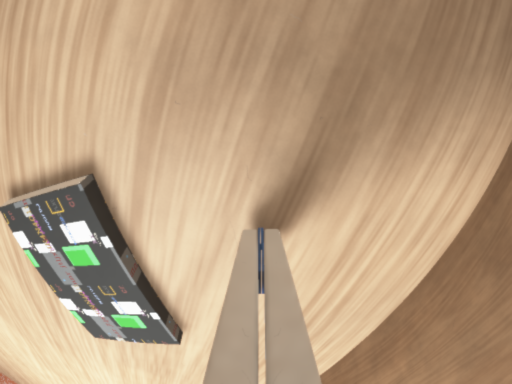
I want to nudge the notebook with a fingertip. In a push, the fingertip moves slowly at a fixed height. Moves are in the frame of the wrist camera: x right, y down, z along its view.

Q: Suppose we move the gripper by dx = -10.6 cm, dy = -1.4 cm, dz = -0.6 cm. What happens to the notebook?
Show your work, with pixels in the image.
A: The push goes from (260, 239) to (57, 206).
In the image, it goes mostly left.
The center of mass is at (89, 280).
The push's line passes above the center of mass.
Pushing left, above the center of mass, turns it counterclockwise.
Answer: It slides, and turns counterclockwise by about 25° (seen from above).
